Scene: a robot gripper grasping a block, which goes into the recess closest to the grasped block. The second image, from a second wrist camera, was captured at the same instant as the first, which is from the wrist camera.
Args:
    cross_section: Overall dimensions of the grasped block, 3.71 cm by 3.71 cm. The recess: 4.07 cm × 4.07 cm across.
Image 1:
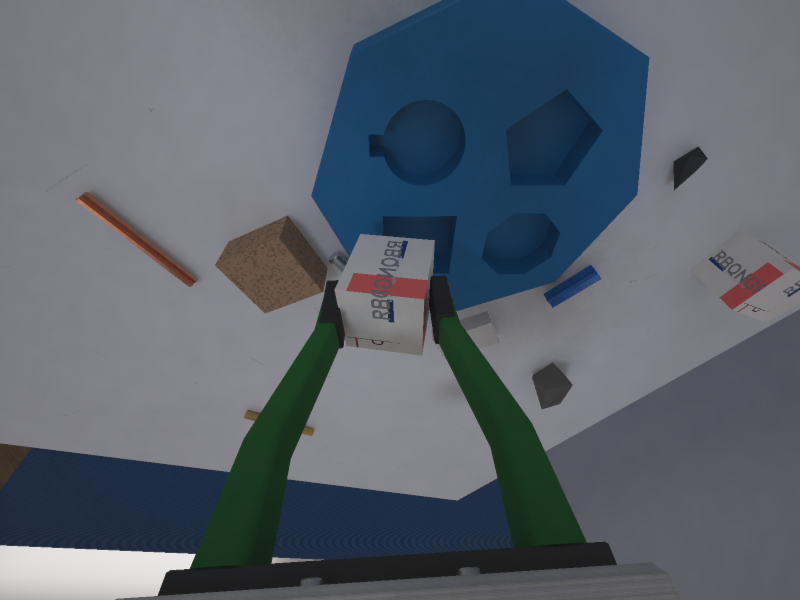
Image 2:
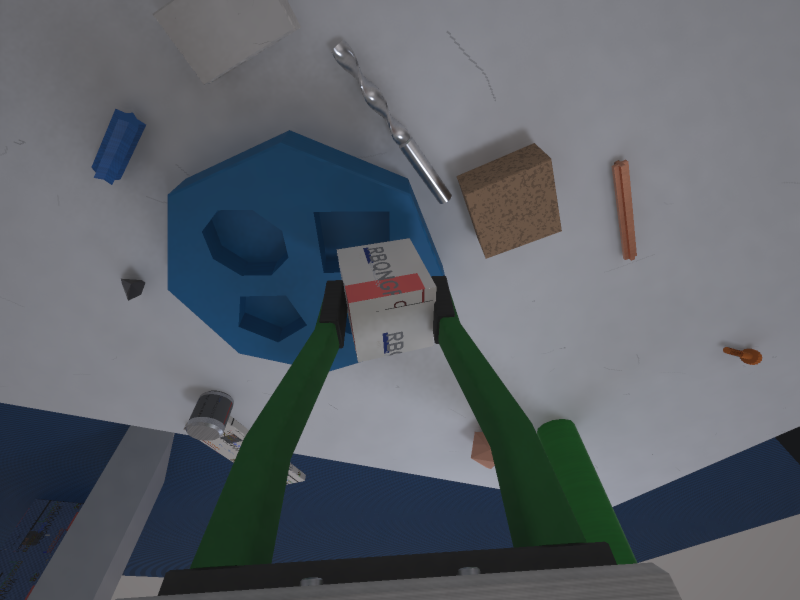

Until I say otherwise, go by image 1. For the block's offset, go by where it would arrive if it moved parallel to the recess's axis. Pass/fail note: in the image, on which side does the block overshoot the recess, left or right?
Left
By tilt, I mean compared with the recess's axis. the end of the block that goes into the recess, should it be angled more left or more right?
left
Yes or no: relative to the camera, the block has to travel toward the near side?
No
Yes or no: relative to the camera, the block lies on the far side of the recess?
No
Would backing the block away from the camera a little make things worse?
No
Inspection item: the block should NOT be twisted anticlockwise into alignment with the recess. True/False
True
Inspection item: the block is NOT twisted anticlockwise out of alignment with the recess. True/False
False
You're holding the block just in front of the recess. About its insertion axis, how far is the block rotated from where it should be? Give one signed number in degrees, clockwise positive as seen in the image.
-2°
